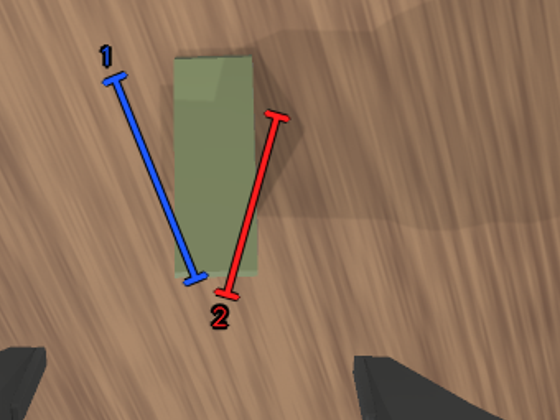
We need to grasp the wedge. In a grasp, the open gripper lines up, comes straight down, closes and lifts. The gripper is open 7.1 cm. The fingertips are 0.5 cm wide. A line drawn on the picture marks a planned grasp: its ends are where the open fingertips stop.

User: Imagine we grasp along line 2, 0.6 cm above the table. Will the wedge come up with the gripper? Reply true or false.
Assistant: false
